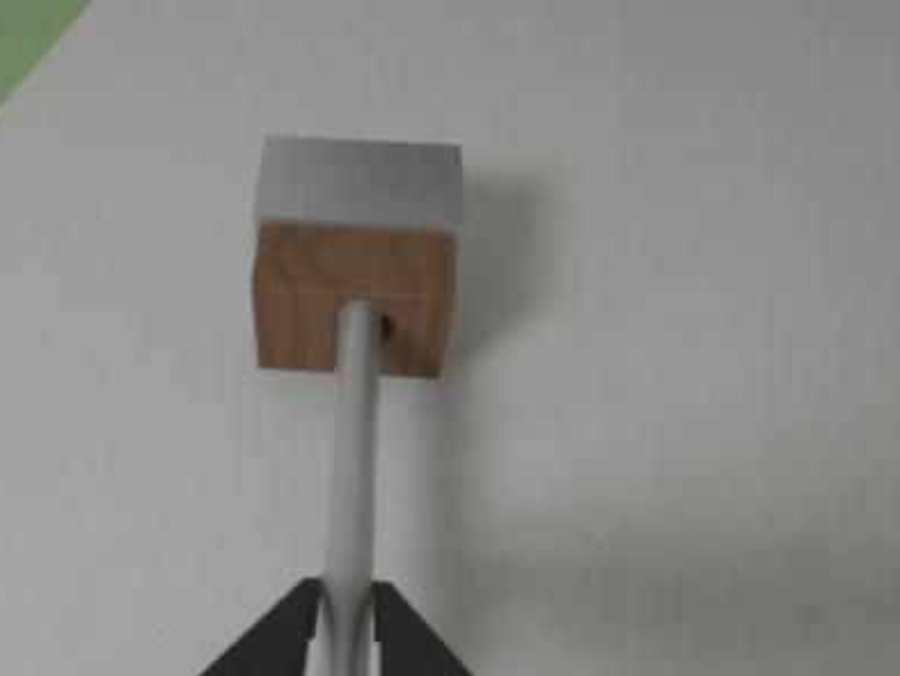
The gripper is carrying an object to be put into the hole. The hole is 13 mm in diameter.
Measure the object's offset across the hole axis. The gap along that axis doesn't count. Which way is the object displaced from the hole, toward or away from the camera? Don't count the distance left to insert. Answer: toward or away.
toward
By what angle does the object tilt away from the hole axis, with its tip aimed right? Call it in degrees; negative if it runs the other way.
0
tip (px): [360, 316]
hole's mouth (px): [371, 329]
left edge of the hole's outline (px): [349, 328]
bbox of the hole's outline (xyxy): [349, 313, 393, 344]
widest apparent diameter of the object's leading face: 42 px
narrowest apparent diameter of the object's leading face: 31 px
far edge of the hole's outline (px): [370, 344]
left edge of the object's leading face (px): [339, 315]
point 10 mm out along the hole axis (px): [370, 354]
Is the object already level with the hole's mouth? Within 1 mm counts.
yes
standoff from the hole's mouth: 0 mm
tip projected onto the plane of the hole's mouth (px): [360, 315]
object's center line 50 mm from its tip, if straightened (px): [352, 454]
